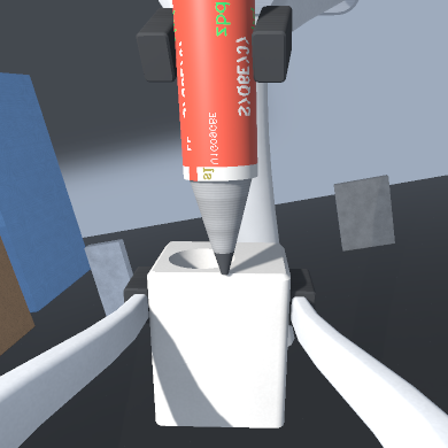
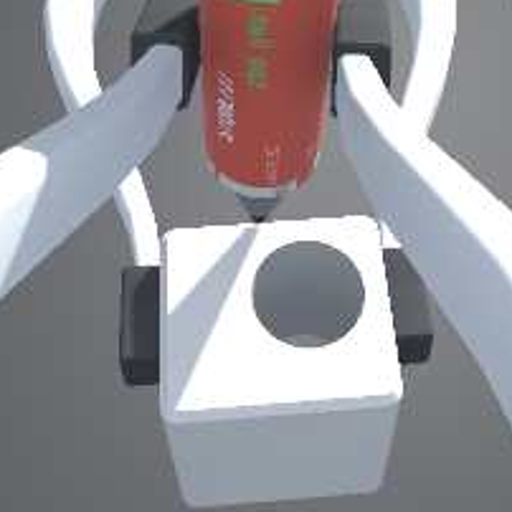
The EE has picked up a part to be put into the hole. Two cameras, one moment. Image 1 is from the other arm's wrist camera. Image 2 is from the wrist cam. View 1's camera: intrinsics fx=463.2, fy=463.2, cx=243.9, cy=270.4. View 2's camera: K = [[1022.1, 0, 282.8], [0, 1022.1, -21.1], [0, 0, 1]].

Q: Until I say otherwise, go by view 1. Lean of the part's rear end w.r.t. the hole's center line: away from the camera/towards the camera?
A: Away

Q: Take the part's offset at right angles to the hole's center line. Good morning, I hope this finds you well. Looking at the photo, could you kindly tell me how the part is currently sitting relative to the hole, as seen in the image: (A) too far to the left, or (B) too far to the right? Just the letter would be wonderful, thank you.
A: B

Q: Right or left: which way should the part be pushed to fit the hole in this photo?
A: It should be pushed to the left.

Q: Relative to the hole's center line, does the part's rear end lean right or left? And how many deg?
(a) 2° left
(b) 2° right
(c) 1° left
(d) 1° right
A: a

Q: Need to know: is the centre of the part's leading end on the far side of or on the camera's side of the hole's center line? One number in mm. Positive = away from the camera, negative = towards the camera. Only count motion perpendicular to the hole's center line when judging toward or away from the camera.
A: -15

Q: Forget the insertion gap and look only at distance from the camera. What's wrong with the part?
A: Too close to the camera.
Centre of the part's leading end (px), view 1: (224, 274)
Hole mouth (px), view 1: (202, 258)
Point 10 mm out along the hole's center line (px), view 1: (201, 225)
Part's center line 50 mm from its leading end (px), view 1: (216, 76)
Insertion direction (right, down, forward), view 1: [-0.01, 0.94, 0.33]
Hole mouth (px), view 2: (307, 292)
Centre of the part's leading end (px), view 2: (258, 219)
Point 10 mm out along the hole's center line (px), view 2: (308, 266)
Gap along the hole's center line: 0 mm
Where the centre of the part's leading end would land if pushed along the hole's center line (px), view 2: (258, 220)
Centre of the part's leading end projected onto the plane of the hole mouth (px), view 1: (224, 274)
